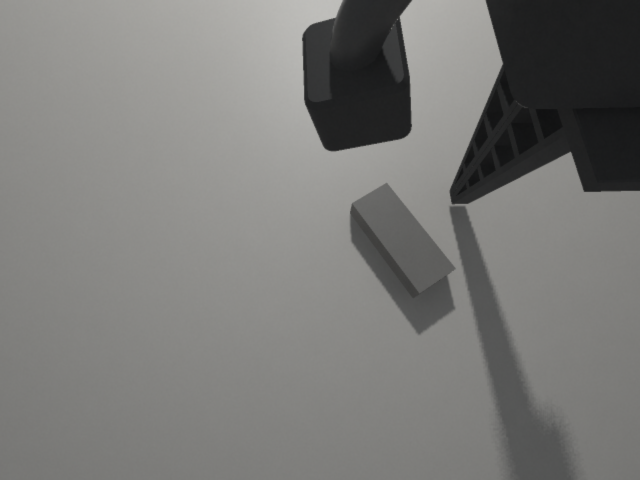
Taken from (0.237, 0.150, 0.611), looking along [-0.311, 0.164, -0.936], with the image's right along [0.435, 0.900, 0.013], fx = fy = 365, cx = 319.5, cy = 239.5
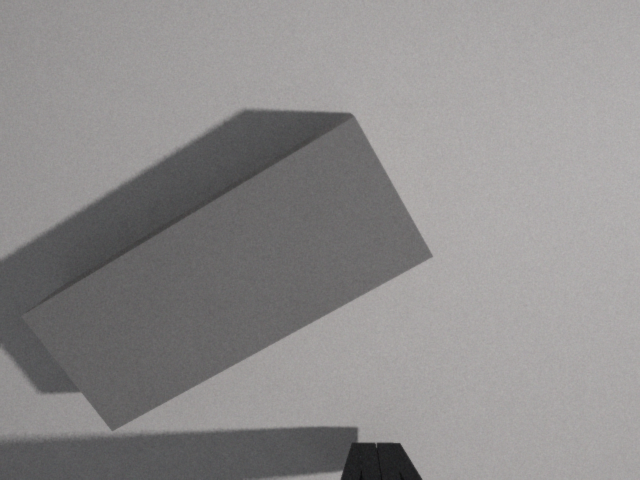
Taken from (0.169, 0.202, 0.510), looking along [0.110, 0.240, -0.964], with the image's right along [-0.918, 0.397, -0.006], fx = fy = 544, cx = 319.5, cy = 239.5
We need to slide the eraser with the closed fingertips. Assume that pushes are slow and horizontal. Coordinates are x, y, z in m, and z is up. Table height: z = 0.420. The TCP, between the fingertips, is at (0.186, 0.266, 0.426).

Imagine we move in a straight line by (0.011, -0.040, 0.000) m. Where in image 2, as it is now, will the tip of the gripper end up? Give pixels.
(222, 299)

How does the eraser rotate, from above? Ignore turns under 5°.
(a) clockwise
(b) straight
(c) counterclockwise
a
